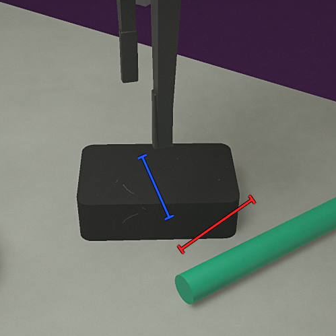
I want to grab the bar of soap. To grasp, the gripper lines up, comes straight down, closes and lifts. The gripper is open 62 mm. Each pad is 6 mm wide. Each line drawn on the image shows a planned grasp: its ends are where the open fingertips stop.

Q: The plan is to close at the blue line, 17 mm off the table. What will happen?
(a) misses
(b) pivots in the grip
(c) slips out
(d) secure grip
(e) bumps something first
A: e
